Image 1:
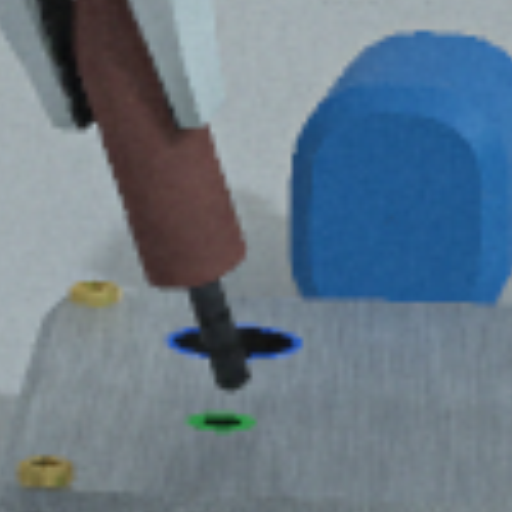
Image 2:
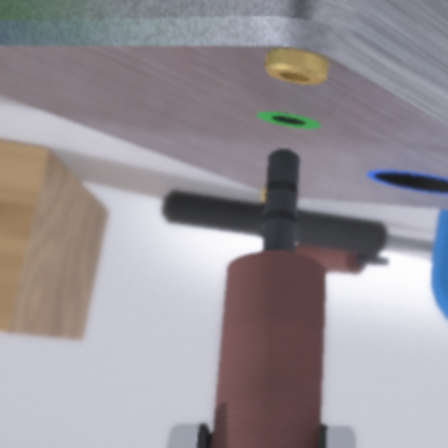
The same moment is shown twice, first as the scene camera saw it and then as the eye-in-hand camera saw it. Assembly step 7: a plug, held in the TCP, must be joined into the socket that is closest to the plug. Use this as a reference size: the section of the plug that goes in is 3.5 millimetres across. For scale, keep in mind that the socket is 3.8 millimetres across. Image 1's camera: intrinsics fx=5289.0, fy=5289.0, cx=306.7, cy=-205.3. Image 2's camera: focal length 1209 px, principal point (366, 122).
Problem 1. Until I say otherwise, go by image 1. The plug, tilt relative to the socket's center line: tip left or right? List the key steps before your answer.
Tip at (235, 384)
30 mm back along its center line: (151, 120)
If it were straight, that would be at (241, 87)
The difference has a component of 89.7 px left
At about 10.26 px/mm, that's 89.7 / 10.26 = 8.7 mm
Its tail end leans asin(8.7 / 30) = 17° that way, so its tip points right
Final answer: right
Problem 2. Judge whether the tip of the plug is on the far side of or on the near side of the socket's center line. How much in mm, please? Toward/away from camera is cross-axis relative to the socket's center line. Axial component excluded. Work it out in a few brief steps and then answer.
Image 1: tip at (235, 384), socket at (221, 422)
Image 2: tip at (284, 154), socket at (288, 120)
Let g be the gap along the axis, d the offset away from image 1's camera, and s the offset to the right in image 1
s ≈ 1.3 mm
In image 1 it looks 3.7 mm out along the axis: 0.96 g + 0.26 d = 3.7
In image 2 it looks 0.2 mm across the axis (right is positive): 0.61 d - 0.79 s = 0.2
Solving: g = 3.3 mm, d = 2.0 mm
Final answer: 2.0 mm to the far side
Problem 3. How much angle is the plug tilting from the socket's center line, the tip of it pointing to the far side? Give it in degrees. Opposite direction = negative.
+13
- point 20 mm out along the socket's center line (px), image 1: (225, 224)
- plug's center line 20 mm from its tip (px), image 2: (273, 327)
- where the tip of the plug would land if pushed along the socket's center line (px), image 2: (289, 124)
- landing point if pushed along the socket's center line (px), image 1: (234, 417)
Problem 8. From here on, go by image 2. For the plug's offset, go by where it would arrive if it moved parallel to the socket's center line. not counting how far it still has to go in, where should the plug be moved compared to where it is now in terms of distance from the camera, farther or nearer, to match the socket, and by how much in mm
nearer, 2.3 mm
